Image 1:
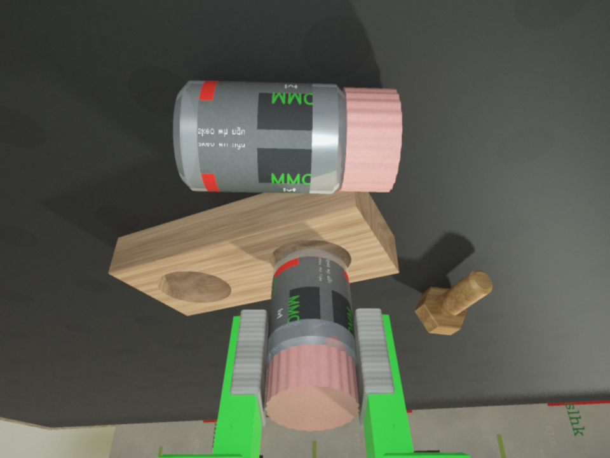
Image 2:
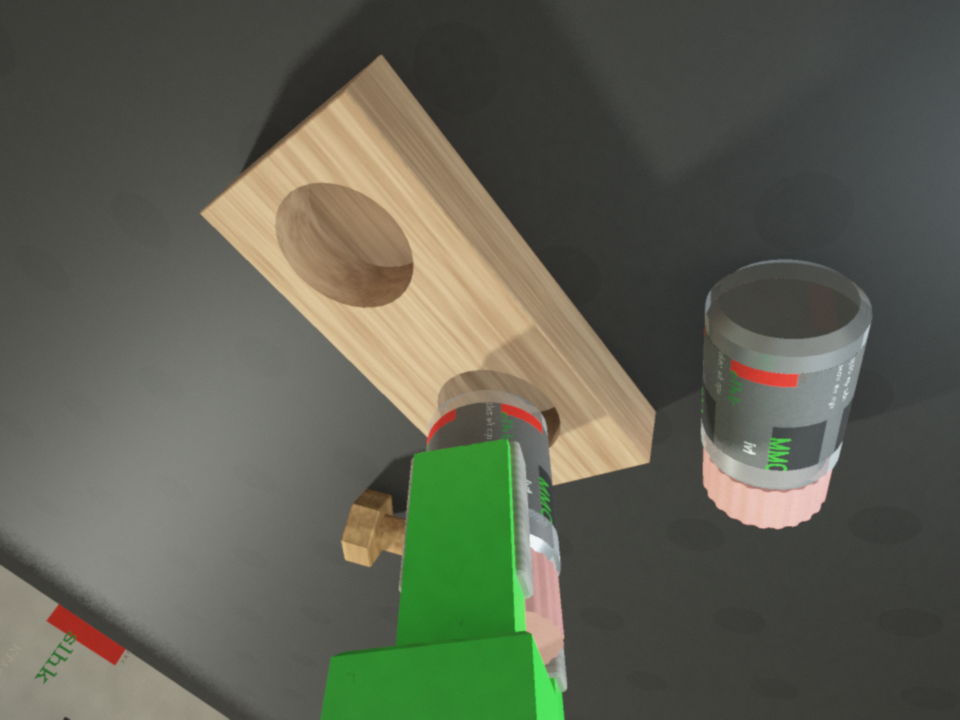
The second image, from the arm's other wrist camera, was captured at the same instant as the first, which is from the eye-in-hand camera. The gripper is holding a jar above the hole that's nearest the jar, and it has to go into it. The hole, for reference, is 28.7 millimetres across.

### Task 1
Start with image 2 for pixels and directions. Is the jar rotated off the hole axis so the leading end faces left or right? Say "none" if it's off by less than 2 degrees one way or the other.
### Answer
Left

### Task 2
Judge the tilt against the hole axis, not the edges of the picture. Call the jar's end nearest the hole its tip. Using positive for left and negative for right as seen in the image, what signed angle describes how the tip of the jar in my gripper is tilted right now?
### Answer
14.5°

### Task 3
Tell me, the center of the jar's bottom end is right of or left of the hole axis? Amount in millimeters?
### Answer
1 mm left

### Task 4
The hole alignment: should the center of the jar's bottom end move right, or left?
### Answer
Right

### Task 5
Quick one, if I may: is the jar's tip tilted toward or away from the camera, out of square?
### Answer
Away

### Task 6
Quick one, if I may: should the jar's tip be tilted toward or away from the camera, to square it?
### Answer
Toward
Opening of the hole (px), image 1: (310, 261)
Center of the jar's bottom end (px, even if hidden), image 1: (310, 271)
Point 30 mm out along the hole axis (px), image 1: (310, 345)
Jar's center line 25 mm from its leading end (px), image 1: (311, 330)
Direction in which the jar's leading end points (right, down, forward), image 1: [0.00, -0.66, 0.76]
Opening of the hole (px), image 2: (497, 416)
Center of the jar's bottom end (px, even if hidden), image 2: (487, 426)
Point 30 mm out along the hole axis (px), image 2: (459, 528)
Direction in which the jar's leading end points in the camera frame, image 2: [0.00, -0.66, 0.76]
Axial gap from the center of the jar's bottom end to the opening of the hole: 3 mm
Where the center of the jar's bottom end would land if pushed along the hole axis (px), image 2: (491, 415)
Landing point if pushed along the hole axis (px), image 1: (310, 263)
